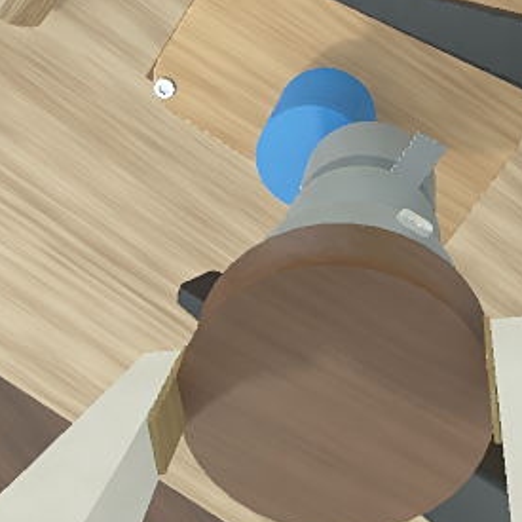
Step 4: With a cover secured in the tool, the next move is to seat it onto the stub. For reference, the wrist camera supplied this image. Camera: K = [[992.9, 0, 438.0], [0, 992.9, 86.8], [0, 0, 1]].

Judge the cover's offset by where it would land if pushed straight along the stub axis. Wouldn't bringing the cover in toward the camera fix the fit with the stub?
Yes

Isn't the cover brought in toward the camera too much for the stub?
No

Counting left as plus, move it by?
14 mm

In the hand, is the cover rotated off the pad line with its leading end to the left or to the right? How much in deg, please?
Right, 1 degree

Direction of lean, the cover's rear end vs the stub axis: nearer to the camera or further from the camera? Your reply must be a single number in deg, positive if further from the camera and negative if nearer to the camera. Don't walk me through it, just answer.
3

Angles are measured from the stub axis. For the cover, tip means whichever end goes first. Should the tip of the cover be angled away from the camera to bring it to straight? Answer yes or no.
yes

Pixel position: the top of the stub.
x=311, y=158

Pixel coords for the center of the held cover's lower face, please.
x=370, y=181

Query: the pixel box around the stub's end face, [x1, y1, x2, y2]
[255, 105, 367, 210]

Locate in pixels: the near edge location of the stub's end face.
x=323, y=107

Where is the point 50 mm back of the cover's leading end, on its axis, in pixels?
x=352, y=296

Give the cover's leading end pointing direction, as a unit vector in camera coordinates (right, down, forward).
[0.00, -0.34, 0.94]

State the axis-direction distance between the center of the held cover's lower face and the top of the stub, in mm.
1 mm

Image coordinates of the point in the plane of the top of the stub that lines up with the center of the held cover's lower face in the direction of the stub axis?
x=370, y=179

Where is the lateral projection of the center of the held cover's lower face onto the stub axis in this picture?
x=311, y=160
